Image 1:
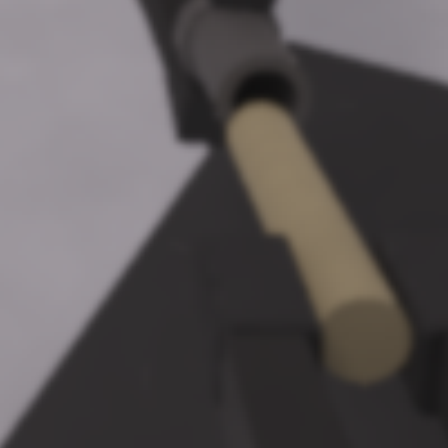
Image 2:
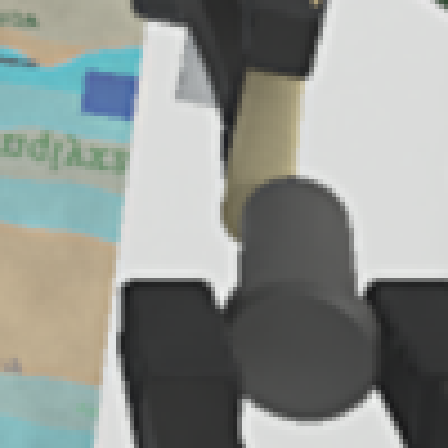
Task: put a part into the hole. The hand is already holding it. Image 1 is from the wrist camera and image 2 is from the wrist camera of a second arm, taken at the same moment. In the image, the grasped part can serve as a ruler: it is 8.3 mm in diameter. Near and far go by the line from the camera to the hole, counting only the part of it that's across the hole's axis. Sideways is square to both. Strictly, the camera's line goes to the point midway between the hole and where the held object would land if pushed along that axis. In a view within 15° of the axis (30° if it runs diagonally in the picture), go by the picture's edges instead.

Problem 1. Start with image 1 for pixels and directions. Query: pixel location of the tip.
x=260, y=134

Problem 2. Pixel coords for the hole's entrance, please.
x=264, y=99

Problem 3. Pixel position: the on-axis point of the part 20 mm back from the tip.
x=295, y=204

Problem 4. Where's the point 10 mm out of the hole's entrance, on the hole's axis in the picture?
x=284, y=134

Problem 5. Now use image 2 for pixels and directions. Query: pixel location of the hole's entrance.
x=295, y=225

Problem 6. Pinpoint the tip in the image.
x=255, y=216

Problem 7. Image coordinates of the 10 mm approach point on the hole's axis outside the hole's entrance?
x=295, y=182

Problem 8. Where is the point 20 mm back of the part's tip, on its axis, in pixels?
x=265, y=145

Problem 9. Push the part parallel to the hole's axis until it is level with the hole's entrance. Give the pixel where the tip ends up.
x=255, y=220

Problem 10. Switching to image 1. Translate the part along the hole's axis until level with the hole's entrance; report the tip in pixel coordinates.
x=258, y=131

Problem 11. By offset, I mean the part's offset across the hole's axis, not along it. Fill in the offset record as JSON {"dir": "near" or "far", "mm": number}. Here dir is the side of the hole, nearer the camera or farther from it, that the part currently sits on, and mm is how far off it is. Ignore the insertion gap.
{"dir": "far", "mm": 3.6}

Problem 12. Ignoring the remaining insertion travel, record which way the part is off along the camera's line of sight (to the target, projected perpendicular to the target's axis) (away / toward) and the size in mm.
Away, 3.6 mm

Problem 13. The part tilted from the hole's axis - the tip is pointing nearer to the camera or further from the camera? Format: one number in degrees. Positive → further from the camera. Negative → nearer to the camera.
3.8

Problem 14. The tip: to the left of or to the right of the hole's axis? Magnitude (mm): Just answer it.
2.7 mm left

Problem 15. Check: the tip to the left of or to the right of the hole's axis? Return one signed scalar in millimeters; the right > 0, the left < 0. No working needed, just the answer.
-2.7
